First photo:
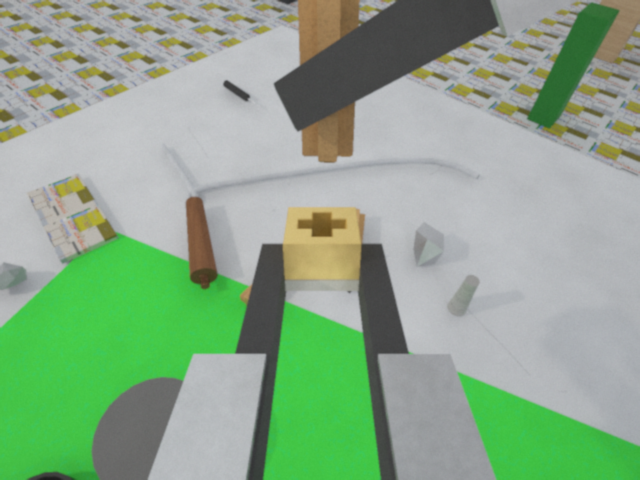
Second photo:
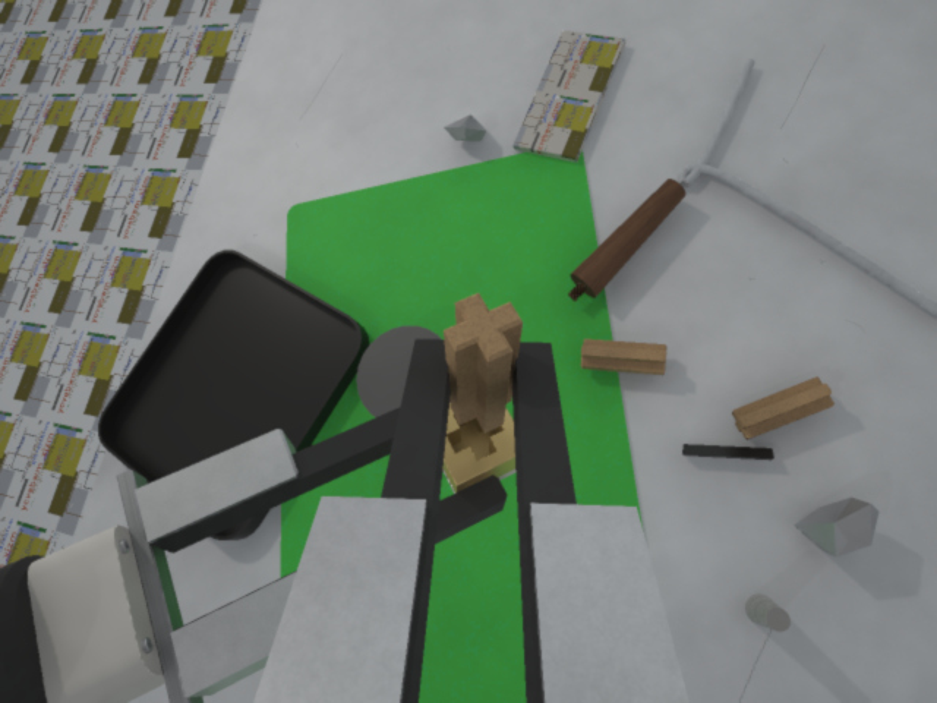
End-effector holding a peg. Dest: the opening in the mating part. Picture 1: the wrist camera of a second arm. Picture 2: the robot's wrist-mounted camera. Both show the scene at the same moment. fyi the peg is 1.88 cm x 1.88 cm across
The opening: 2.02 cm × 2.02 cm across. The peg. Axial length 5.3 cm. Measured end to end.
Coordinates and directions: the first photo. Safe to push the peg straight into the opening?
No. Move the peg 2.1 mm to the left and 1.1 mm nearer to the camera. Then push it straight in.

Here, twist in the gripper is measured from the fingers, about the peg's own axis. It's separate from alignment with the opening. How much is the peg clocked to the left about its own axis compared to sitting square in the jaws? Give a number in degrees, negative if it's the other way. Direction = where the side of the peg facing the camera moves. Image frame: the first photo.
-28

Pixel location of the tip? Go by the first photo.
(327, 154)

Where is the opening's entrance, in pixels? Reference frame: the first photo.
(322, 223)

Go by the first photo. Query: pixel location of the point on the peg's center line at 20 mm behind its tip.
(327, 99)

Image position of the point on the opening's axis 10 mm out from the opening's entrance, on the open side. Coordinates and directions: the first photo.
(322, 201)

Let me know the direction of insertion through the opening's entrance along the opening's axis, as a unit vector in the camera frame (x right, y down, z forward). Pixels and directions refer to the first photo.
[0.00, 0.84, 0.55]

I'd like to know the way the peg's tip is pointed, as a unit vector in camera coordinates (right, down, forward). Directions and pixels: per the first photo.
[0.00, 0.84, 0.55]

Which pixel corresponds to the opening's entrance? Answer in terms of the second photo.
(474, 432)

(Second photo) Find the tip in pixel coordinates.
(481, 405)

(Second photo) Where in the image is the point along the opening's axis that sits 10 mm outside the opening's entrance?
(475, 422)

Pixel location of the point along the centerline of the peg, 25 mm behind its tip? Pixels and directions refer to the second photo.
(482, 372)

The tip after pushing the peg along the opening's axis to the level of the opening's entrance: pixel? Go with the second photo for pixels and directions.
(480, 435)

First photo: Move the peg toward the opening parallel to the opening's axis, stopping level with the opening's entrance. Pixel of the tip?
(327, 222)

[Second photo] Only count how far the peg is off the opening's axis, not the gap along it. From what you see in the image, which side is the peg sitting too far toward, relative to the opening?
The right

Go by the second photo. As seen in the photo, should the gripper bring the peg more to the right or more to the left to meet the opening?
It should bring it more to the left.
